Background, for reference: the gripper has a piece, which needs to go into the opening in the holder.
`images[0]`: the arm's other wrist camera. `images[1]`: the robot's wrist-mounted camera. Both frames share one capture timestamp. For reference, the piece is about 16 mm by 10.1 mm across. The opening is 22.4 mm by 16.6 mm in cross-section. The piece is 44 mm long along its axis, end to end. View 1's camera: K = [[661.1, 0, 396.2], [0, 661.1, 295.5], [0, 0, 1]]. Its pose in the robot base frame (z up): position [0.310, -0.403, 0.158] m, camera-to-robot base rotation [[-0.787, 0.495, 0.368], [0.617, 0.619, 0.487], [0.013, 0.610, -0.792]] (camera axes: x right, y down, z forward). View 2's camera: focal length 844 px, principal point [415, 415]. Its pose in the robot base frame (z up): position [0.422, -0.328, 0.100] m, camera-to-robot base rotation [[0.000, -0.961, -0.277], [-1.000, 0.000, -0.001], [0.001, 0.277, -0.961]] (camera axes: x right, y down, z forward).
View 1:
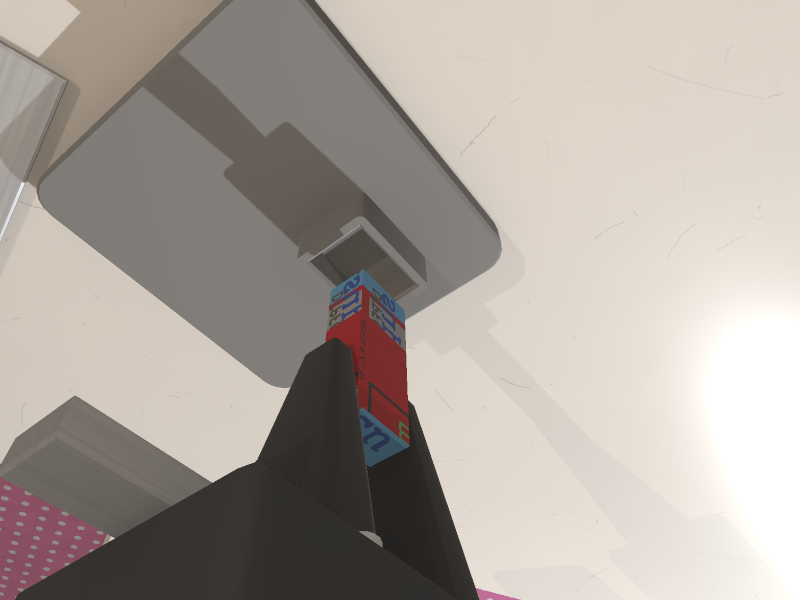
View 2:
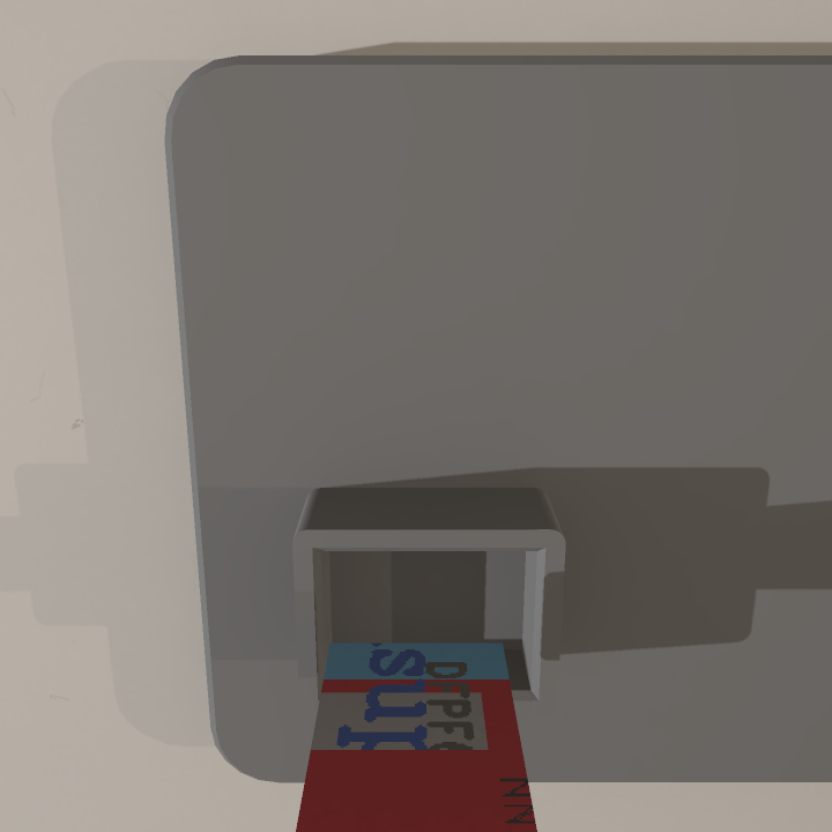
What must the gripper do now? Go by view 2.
It's lined up and straight, so guide it straight in.
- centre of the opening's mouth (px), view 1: [363, 274]
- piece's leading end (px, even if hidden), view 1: [368, 299]
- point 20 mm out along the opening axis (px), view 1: [360, 325]
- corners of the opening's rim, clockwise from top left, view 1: [309, 262], [359, 227], [415, 285], [366, 316]
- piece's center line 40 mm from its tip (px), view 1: [364, 424]
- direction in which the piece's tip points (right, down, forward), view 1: [-0.01, -0.61, 0.79]
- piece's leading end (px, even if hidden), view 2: [416, 686]
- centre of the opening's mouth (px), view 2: [428, 626]
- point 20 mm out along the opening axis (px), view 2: [432, 751]
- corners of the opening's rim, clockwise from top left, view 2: [319, 554], [538, 554], [532, 694], [324, 694]
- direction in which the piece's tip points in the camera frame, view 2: [0.00, -0.28, 0.96]
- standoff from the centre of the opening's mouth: 9.6 mm
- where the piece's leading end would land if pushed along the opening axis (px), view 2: [416, 633]
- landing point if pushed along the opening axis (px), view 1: [369, 276]

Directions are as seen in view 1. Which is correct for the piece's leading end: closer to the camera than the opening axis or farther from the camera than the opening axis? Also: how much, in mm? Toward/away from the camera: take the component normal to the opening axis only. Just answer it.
farther, 0.4 mm

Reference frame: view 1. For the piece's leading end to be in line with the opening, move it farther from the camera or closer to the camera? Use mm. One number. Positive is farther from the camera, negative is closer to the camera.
-0.4

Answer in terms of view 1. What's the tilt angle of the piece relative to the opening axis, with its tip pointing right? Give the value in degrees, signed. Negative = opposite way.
0.0

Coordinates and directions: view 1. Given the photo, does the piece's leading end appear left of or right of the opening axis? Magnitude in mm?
right, 1.5 mm

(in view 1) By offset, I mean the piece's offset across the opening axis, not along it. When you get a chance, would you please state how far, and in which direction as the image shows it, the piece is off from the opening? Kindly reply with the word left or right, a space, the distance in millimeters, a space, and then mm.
right 1.5 mm
